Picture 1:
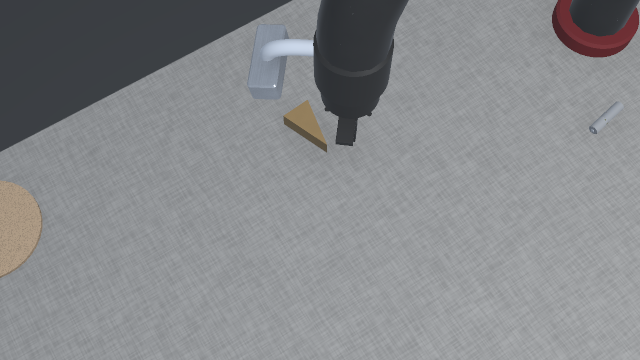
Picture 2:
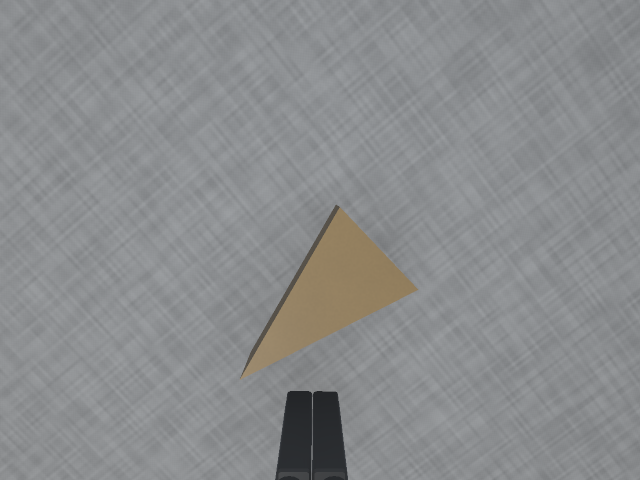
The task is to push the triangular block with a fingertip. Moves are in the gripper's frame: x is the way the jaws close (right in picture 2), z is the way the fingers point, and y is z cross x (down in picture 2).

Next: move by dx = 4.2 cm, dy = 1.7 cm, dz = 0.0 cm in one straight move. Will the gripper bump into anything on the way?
No

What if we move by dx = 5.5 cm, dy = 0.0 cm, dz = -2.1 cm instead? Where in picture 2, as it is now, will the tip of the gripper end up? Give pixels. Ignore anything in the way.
(516, 463)

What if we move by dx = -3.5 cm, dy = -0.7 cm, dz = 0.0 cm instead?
(201, 395)

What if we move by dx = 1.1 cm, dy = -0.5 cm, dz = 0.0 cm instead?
(348, 400)

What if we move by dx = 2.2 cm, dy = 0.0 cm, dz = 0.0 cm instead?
(381, 416)
